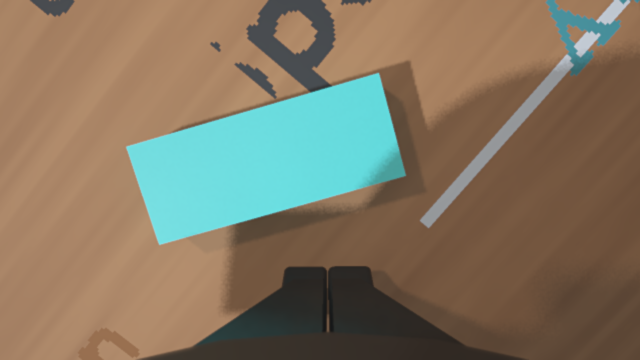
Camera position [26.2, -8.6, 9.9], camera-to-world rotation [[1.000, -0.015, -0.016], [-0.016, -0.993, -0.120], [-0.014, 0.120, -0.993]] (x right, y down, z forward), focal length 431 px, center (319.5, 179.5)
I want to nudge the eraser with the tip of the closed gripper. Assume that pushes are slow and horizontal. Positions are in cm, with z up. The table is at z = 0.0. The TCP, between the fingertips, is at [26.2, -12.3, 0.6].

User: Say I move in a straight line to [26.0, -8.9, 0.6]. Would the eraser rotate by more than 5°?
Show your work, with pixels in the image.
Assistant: The push goes from [327, 296] to [315, 142].
In the image, it goes mostly up.
The center of mass is at [269, 159].
The push's line passes right of the center of mass.
Pushing up, right of the center of mass, turns it counterclockwise.
Answer: Yes
